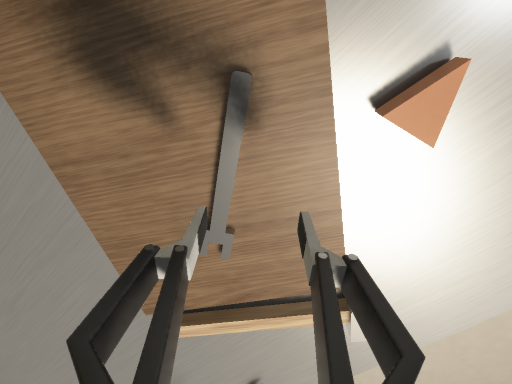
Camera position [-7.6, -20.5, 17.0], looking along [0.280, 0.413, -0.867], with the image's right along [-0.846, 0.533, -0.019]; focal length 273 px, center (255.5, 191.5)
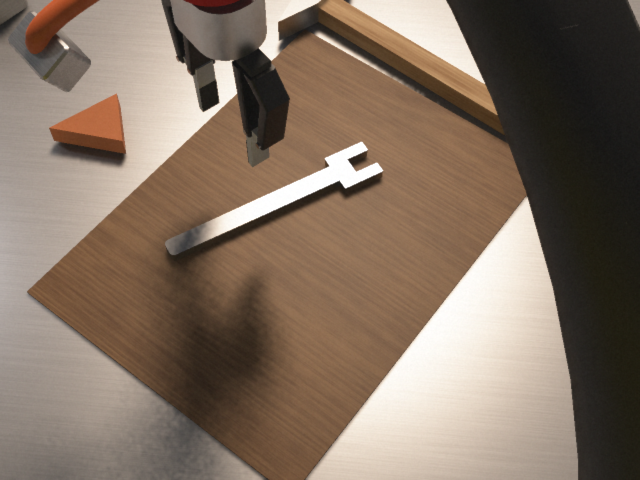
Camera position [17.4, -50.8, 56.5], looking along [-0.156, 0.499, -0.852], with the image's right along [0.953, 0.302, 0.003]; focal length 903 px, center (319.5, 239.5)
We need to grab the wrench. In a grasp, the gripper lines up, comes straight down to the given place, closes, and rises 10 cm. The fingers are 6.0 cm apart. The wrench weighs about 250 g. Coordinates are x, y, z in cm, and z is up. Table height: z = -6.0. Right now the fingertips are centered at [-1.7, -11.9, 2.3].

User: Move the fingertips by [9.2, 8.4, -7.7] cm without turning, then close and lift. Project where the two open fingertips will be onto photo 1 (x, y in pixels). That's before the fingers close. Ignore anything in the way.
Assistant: [199, 264] and [252, 266]

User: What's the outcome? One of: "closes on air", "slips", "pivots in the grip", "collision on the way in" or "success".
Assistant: closes on air

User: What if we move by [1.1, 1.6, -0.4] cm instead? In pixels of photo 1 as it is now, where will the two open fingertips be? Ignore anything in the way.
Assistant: [209, 235] and [294, 239]

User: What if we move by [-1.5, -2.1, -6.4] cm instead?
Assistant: [220, 145] and [294, 149]
